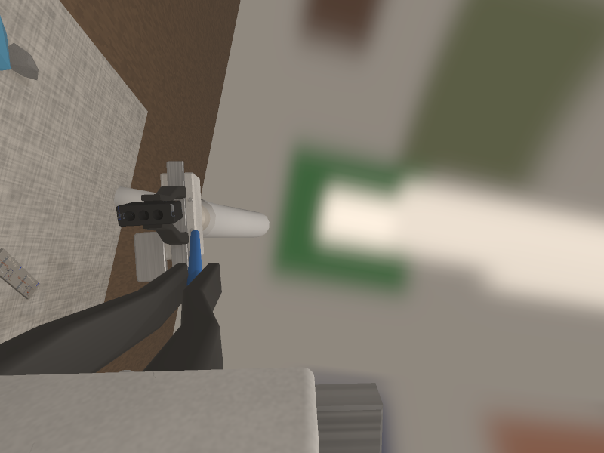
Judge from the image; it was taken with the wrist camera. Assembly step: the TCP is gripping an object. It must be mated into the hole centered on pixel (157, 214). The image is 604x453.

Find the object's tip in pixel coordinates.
(195, 233)
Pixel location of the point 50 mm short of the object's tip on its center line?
(195, 249)
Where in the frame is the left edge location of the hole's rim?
(152, 214)
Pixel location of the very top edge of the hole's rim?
(157, 209)
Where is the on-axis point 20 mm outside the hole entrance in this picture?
(148, 219)
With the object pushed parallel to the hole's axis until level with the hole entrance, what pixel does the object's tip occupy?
(197, 231)
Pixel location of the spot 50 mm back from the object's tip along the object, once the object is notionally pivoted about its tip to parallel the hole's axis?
(178, 251)
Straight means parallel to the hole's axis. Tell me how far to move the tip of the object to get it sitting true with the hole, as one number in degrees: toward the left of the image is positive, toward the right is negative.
-11.1°
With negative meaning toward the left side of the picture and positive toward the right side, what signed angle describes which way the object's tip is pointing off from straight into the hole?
-11.1°
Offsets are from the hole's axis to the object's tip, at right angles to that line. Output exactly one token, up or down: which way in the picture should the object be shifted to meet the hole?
up
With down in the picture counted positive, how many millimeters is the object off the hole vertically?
14.3 mm
